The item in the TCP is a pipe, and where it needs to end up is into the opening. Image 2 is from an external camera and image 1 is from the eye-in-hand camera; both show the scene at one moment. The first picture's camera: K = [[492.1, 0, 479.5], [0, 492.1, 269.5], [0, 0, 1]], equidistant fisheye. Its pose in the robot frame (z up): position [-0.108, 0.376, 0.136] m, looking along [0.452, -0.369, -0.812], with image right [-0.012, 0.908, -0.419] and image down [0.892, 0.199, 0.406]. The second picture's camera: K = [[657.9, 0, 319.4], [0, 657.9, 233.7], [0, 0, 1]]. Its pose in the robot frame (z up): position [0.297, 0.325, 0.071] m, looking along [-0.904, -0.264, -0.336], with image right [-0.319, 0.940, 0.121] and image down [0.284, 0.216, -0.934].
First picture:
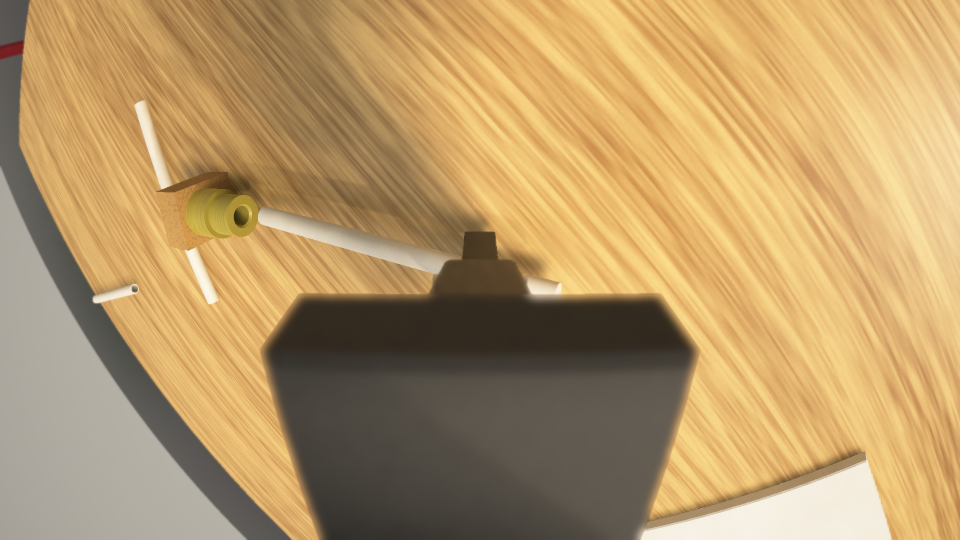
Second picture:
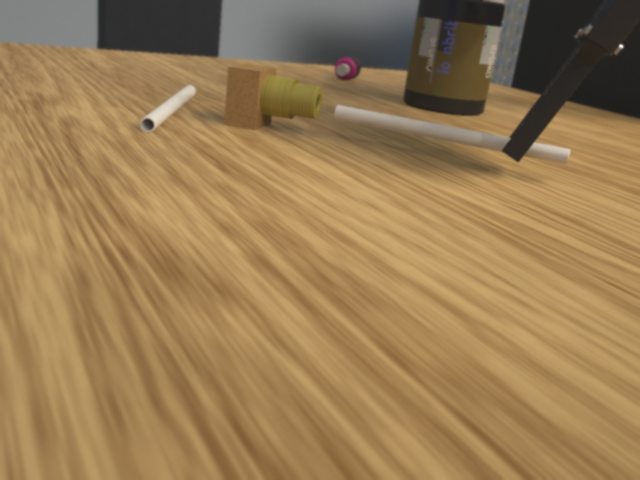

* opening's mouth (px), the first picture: (242, 216)
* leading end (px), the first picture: (264, 215)
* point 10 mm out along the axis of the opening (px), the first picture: (257, 217)
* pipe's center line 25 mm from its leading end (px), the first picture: (309, 227)
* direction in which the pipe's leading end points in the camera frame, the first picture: [-0.91, -0.24, 0.34]
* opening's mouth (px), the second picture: (318, 103)
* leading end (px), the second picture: (337, 112)
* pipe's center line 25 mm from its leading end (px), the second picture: (381, 120)
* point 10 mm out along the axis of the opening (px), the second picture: (336, 106)
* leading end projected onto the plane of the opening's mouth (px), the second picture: (317, 108)
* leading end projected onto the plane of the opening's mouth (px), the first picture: (248, 213)
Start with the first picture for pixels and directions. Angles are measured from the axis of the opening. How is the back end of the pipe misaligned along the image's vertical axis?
Tilted down
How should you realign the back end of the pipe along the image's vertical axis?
Tilt it up
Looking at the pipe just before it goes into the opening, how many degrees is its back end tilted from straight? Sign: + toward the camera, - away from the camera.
-3°
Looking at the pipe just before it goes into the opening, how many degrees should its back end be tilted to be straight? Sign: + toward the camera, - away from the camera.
+3°
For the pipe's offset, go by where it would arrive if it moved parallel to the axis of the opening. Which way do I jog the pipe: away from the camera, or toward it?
toward
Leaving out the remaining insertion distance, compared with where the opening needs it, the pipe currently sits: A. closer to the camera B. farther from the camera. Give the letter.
B
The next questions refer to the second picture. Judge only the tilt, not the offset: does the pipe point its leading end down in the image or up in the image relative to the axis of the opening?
up
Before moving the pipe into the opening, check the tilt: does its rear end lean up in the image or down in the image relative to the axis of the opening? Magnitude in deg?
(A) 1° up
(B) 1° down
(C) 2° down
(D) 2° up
C
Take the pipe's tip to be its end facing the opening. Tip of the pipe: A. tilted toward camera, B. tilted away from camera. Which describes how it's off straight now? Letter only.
B
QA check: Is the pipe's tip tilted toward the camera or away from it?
The tip is tilted 7° away from the camera.
